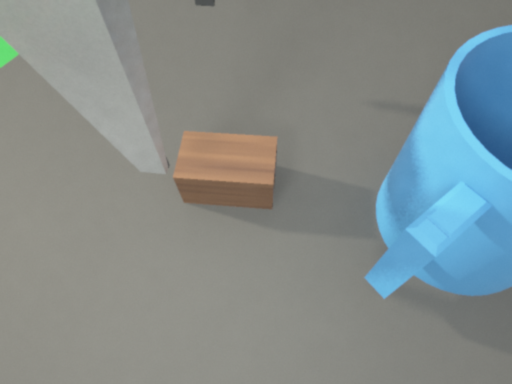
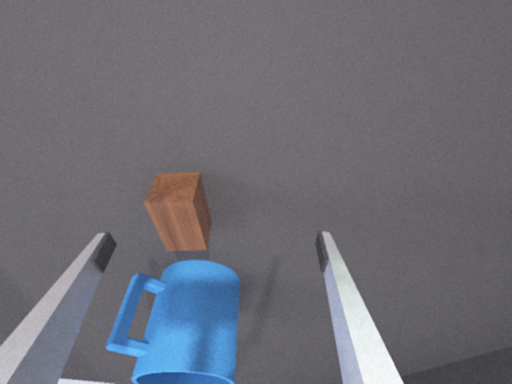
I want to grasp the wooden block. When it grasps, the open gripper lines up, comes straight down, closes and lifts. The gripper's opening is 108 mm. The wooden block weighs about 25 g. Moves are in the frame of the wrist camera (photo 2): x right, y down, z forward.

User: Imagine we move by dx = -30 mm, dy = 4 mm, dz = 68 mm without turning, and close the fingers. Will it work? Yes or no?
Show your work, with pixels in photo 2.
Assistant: Open fingertips: [122, 227] and [257, 226]
Their height above the table: 6 mm
Way in: clear.
The fingers overlap it by 22 mm from their tips.
Width at the pads: 29 mm
Once gripped, the pads press on it head-on.
Weight: about 25 g
Center of mass: [182, 213], 24 mm horizontally from the middle of where it's gripped
The pads can hold that.
Answer: Yes

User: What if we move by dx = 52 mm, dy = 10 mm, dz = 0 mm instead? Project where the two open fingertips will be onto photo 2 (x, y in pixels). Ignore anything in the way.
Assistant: [211, 256] and [415, 256]
